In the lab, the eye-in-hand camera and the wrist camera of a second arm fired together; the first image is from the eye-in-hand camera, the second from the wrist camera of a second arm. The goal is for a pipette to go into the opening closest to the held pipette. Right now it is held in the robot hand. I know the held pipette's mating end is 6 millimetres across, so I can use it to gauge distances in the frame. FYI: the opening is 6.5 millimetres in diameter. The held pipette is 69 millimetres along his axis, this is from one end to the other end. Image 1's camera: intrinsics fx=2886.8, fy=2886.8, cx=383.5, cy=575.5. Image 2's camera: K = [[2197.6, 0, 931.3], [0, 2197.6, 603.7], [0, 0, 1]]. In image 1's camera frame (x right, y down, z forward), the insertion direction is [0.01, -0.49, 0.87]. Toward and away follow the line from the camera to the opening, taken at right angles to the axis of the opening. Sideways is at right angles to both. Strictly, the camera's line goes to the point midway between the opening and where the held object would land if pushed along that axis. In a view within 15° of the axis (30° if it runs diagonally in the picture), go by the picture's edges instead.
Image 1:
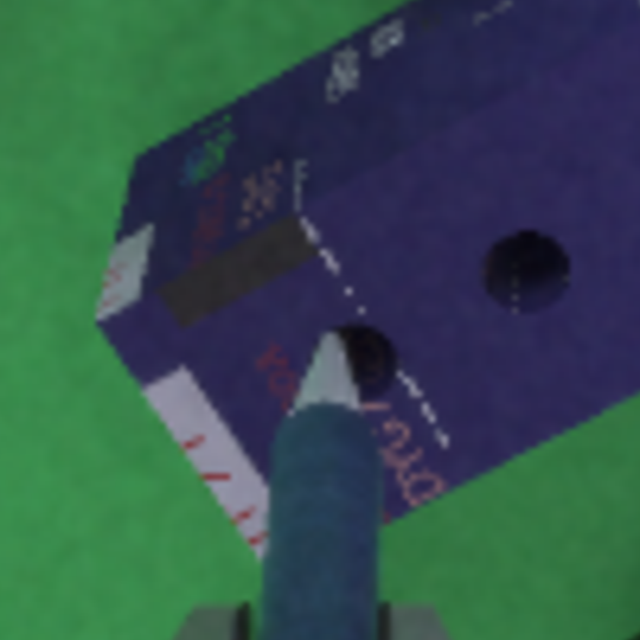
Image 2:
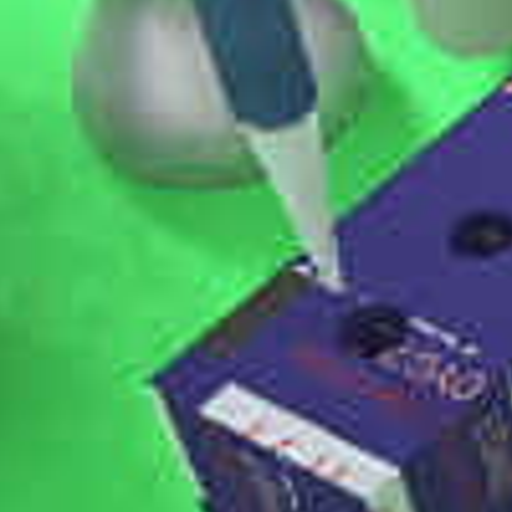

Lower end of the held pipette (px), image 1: x=330, y=339
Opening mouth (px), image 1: x=355, y=364
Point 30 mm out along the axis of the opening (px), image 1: x=346, y=559
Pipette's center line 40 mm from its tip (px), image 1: x=320, y=592
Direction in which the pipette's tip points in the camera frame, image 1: [0.00, -0.45, 0.89]
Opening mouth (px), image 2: x=373, y=330
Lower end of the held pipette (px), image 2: x=333, y=286
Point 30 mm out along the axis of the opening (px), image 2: x=280, y=44
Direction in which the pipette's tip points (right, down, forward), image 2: [0.04, 0.66, 0.75]
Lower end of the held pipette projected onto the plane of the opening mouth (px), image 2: x=342, y=312
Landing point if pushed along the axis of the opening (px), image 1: x=332, y=321
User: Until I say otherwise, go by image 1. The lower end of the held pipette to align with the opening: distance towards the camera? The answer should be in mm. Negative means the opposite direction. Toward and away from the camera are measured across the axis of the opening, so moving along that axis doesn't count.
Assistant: -3.3
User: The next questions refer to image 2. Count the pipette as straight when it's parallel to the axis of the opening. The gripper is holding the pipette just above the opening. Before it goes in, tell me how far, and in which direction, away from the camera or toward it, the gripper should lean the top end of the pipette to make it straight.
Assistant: 2.2 degrees, toward the camera
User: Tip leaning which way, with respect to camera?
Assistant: Toward the camera.
